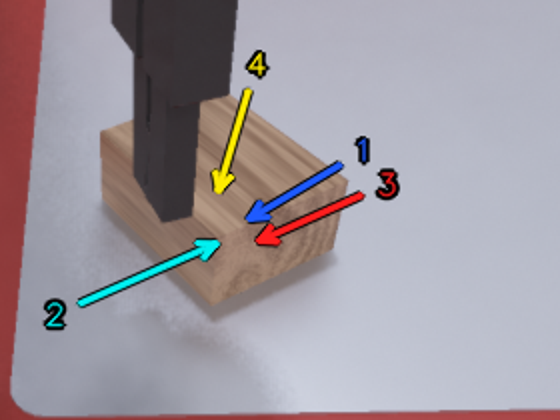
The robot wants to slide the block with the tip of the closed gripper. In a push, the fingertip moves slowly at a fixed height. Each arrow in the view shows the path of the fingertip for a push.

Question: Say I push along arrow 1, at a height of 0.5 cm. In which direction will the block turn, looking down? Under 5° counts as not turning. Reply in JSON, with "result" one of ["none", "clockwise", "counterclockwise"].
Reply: {"result": "clockwise"}
